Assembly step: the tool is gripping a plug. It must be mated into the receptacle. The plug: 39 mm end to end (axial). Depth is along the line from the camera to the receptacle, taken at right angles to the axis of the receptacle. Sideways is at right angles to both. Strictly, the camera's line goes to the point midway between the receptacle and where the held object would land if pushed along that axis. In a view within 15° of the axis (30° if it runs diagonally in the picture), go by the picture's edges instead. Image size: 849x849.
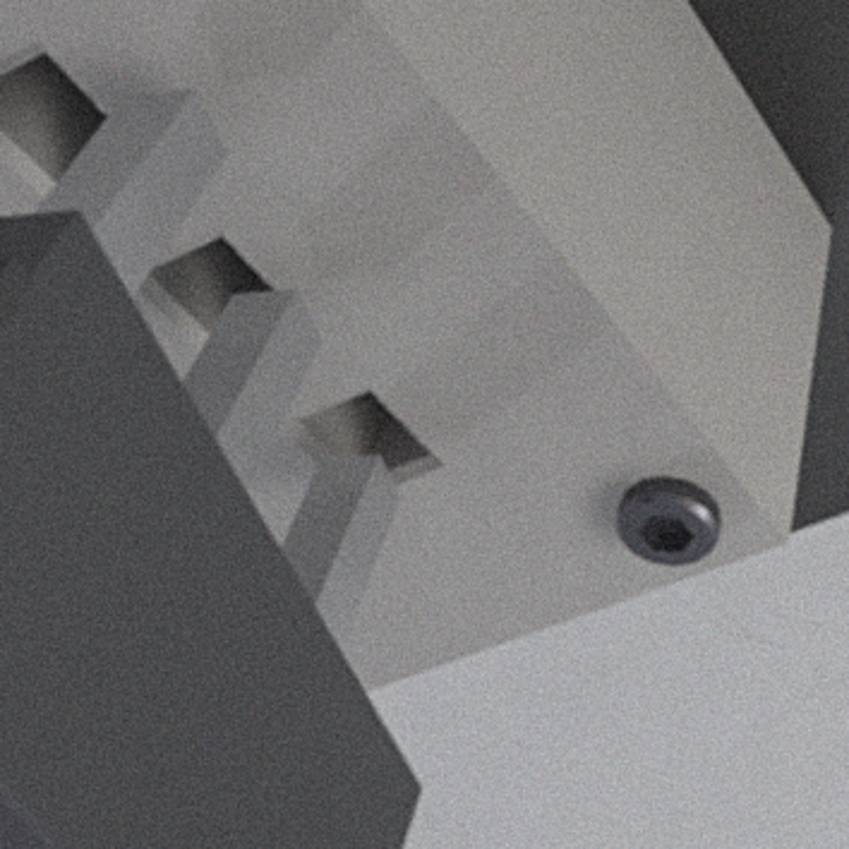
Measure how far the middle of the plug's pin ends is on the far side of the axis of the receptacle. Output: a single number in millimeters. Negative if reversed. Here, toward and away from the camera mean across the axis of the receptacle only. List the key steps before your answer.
Leading end at (278, 318), receptacle at (216, 299)
Gap along the axis ≈ 2.2 mm
Pushed straight in, it lands at (291, 295)
Its miss has a component of 37.6 px toward the camera
Scale that way ≈ 13.07 px/mm
Offset = 37.6 / 13.07 = 2.9 mm
Final answer: -2.9
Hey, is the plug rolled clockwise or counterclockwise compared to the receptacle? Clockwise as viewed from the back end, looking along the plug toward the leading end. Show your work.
Across its leading end, its midline runs from (247, 321) to (309, 316)
Matched to the receptacle, that would run from (254, 329) to (303, 307)
So it's rolled about 19° clockwise
Final answer: clockwise
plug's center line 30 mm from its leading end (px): (50, 739)
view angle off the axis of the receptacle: 43 deg
